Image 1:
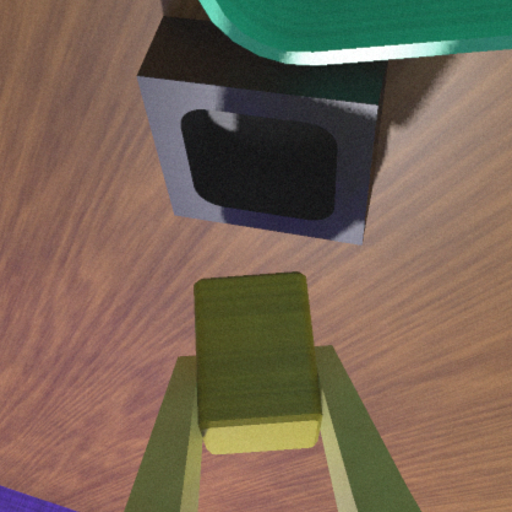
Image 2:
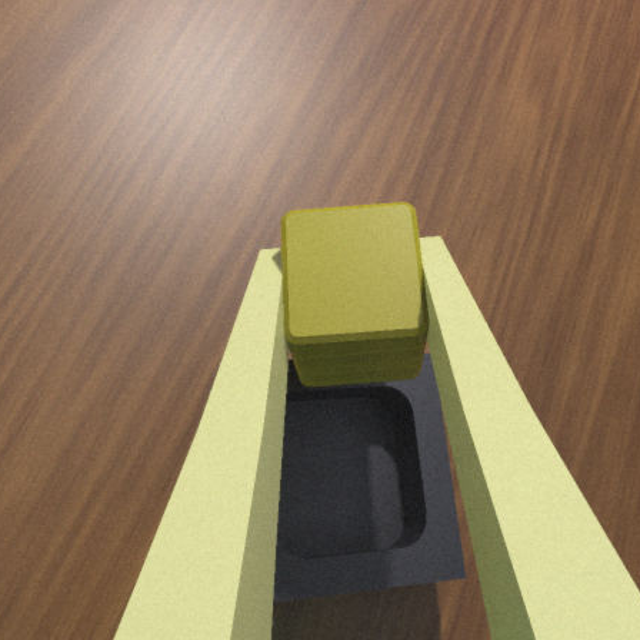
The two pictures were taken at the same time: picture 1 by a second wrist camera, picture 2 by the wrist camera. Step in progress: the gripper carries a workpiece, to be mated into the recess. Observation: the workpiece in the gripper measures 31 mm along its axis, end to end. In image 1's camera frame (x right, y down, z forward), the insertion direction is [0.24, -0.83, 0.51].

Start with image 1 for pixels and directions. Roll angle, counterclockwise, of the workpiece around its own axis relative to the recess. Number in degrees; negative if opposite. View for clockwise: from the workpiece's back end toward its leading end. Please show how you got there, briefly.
Across its leading end, its midline runs from (202, 300) to (299, 293)
Matched to the recess, that would run from (202, 301) to (299, 292)
So it's rolled about 2° clockwise
=> -2
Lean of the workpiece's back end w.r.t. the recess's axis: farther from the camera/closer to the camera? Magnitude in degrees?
farther, 1°
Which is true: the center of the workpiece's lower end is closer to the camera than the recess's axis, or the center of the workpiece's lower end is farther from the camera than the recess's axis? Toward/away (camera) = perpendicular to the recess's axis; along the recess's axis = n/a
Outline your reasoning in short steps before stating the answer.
Image 1: leading end at (251, 296), recess at (260, 169)
Image 2: leading end at (356, 324), recess at (348, 467)
Let g be the gap along the axis, d the offset away from image 1's camera, and s the offset to the right in image 1
s ≈ 5.4 mm
In image 1 it looks 27.5 mm out along the axis: 0.8 g + 0.6 d - 0.01 s = 27.5
In image 2 it looks -24.5 mm across the axis (down is positive): -0.9 d - 0.44 s = -24.5
Solving: g = 16.0 mm, d = 24.6 mm
=> farther
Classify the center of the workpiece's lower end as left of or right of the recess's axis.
right
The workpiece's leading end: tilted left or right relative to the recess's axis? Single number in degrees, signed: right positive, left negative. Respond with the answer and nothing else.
-18
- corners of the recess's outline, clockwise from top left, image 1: (175, 105), (338, 126), (333, 224), (197, 202)
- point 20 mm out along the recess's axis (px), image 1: (236, 250)
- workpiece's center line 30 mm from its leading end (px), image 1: (261, 432)
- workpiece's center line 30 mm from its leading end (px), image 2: (352, 271)
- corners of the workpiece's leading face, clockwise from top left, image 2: (300, 276), (405, 268), (416, 375), (304, 383)
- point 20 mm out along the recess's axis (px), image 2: (378, 456)
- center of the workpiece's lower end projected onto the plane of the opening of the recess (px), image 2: (335, 342)
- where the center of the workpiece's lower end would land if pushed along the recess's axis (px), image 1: (267, 237)
